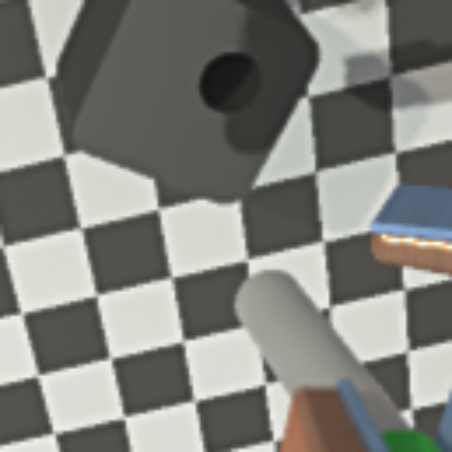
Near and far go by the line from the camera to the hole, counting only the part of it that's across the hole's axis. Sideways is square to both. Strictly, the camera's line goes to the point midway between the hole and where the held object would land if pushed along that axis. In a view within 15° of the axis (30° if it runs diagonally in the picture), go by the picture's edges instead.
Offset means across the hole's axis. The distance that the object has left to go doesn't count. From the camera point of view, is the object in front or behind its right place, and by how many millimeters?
Behind, 12 mm

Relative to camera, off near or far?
Far

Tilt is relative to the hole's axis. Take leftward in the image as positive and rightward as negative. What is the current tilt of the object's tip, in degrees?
6°

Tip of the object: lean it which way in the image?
Right

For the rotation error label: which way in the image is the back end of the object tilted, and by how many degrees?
Right, 6°

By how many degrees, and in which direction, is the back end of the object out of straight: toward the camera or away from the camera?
3°, toward the camera

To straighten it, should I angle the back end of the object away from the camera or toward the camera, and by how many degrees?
Away from the camera, 3 degrees

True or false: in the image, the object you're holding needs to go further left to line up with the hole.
False

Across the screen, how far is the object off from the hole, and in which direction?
9 mm to the left

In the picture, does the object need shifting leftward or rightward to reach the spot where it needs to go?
It needs shifting rightward.
